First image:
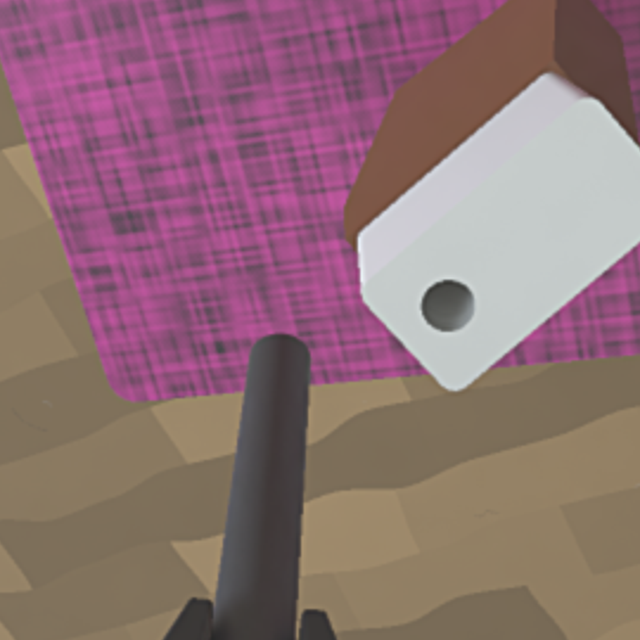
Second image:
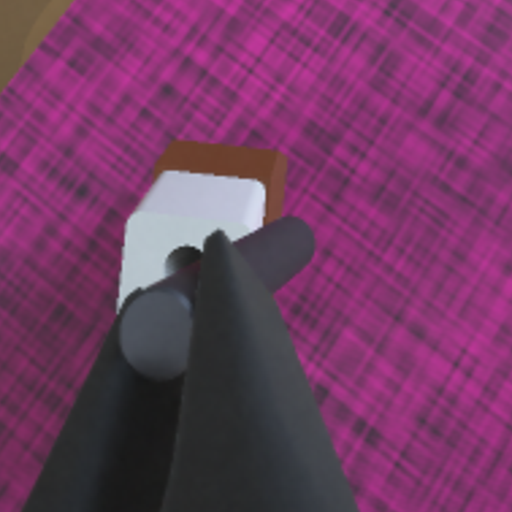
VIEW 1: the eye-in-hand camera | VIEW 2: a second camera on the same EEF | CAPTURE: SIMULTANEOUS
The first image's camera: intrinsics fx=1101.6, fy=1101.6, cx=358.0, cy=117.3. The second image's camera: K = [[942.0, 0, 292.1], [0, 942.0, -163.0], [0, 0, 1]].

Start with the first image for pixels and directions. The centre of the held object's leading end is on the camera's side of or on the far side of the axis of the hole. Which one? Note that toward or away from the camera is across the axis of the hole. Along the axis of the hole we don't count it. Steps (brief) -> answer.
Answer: The first image: leading end at [280, 357], hole at [448, 306]
The second image: leading end at [290, 243], hole at [186, 269]
Let g be the gap along the axis, d the offset away from the first image's camera, and s the offset to the right in the first image
s ≈ -30.7 mm
In the first image it looks 0.2 mm out along the axis: 0.35 g + 0.92 d + 0.18 s = 0.2
In the second image it looks -12.0 mm out along the axis: 0.37 g - 0.28 d + 0.89 s = -12.0
Solving: g = 35.8 mm, d = -7.4 mm
Answer: camera's side
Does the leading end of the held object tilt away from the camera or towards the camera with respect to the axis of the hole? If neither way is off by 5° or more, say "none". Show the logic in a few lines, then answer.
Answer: If it were straight, the held object would be seen about 23° from end-on
It's seen about 36° from end-on
Its back end leans 36 - 23 = 13° away from the camera, so its leading end points towards the camera
Answer: towards
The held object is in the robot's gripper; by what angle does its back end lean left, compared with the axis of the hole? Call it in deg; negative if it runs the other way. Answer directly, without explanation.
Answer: 2
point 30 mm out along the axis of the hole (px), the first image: [466, 366]
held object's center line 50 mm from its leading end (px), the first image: [256, 605]
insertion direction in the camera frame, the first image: [-0.02, -0.18, 0.98]
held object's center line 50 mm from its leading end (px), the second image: [218, 292]
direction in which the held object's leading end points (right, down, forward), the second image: [0.20, 0.27, 0.94]
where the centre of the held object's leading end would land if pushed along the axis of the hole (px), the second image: [298, 190]
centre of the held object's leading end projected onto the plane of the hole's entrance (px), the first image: [288, 286]
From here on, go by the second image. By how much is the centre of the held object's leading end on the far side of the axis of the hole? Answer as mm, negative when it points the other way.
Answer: -25.2
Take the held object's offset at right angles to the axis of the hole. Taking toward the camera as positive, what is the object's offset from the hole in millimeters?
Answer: 25.2 mm
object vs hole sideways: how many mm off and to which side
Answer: 18.9 mm, right
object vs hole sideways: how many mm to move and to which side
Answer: 18.9 mm, left
